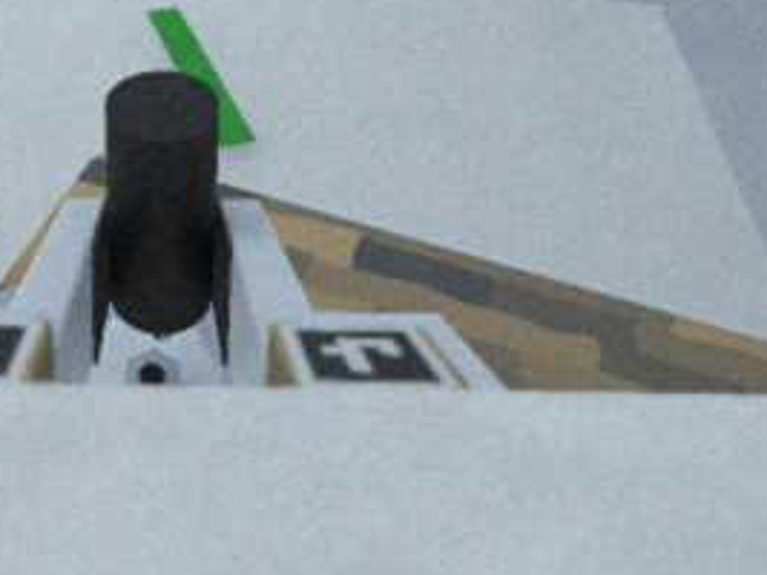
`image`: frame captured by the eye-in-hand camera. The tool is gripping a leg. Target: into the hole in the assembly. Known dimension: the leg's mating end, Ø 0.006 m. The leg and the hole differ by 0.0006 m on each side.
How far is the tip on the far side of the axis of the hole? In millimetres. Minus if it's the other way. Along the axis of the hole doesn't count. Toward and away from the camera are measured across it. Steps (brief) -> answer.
Tip at [161, 332], hole at [152, 373]
Gap along the axis ≈ 14.6 mm
Pushed straight in, it lands at [160, 365]
Its miss has a component of 8.5 px away from the camera
Scale that way ≈ 3.24 px/mm
Offset = 8.5 / 3.24 = 2.6 mm
So: 2.6

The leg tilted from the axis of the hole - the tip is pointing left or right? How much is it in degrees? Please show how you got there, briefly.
Tip at [161, 332]
50 mm back along its center line: [161, 184]
If it were straight, that would be at [165, 183]
The difference has a component of 3.9 px left
At about 4.99 px/mm, that's 3.9 / 4.99 = 0.8 mm
Its back end leans asin(0.8 / 50) = 1° that way, so its tip points right
So: right, 1°

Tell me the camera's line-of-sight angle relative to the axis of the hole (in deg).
33°

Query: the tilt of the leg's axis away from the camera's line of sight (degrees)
36°

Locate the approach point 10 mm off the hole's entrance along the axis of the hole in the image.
[152, 351]

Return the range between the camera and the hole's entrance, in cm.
20.2 cm

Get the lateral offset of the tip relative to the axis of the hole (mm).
3.3 mm

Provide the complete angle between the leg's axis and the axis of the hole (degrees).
1°
